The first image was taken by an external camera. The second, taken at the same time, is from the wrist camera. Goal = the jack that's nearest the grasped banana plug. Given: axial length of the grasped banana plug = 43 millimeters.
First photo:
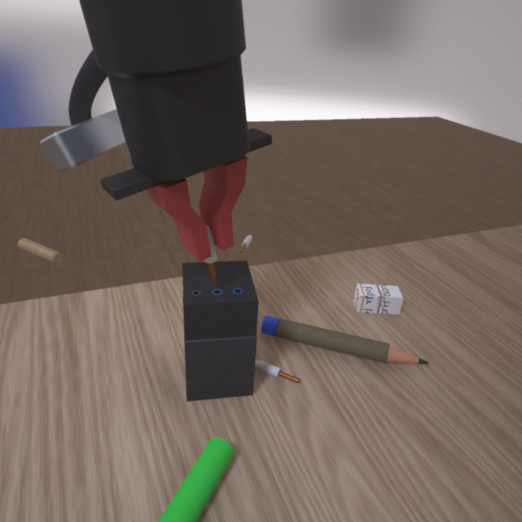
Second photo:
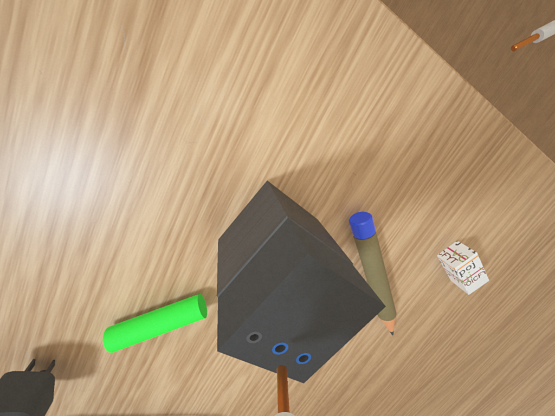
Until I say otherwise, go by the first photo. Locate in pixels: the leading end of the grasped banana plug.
[214, 280]
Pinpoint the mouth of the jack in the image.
[217, 292]
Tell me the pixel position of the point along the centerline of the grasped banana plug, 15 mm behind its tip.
[211, 263]
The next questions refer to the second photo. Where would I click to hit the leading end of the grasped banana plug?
[281, 367]
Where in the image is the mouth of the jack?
[280, 348]
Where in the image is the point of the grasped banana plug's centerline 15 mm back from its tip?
[283, 409]
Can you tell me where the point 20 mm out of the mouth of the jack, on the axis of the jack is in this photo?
[291, 398]
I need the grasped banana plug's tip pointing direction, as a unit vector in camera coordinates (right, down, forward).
[-0.03, -0.37, 0.93]
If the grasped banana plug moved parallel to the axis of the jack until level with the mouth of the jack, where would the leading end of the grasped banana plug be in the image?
[277, 346]
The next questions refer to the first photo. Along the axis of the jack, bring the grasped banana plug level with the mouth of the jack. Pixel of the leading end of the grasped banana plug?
[214, 292]
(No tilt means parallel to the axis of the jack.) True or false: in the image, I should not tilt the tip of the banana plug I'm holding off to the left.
False
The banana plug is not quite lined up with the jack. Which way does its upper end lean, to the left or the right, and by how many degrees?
To the left, 8°
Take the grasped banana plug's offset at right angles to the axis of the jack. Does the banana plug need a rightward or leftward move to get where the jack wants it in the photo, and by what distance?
Rightward, 2.1 mm
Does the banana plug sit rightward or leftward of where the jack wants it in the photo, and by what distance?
Leftward, 2.1 mm
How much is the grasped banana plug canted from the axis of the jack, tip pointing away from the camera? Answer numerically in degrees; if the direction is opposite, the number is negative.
6
